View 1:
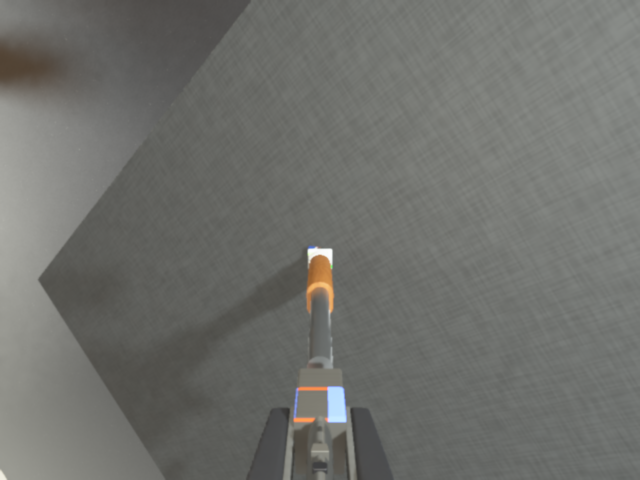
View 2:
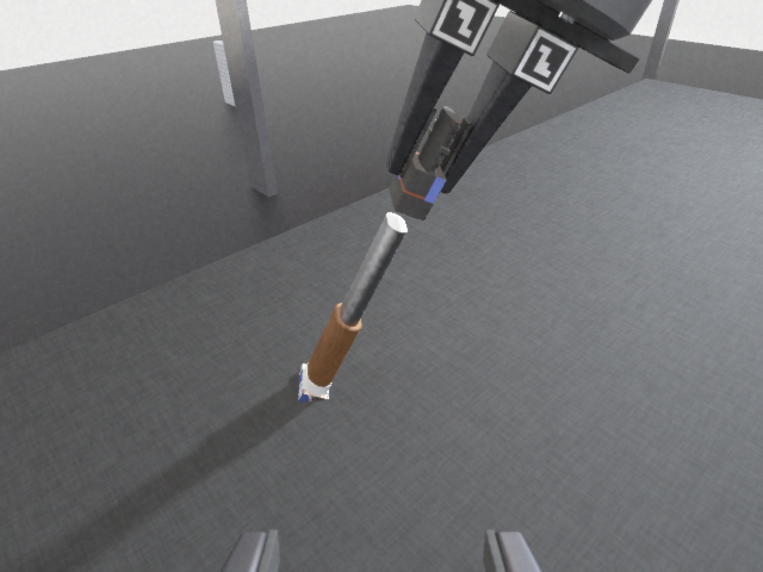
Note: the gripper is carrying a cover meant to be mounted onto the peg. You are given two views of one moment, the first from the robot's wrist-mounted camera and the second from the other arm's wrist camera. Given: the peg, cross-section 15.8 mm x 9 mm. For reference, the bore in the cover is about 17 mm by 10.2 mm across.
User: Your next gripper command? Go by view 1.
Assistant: It's lined up and straight, so slide it straight on.
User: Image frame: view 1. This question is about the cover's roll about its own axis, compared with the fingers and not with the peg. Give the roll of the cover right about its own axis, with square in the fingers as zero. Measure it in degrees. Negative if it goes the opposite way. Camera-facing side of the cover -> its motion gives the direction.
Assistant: 0
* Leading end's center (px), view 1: (320, 394)
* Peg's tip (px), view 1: (319, 375)
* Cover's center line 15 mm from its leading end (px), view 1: (320, 433)
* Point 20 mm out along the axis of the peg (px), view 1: (319, 421)
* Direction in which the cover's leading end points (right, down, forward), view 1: [0.00, -0.31, 0.95]
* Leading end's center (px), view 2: (405, 204)
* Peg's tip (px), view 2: (396, 222)
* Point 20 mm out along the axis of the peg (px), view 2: (417, 182)
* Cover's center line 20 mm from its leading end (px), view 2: (427, 162)
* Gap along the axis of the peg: 9.1 mm
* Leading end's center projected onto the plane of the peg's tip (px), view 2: (396, 222)
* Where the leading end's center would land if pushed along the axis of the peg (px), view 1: (320, 375)
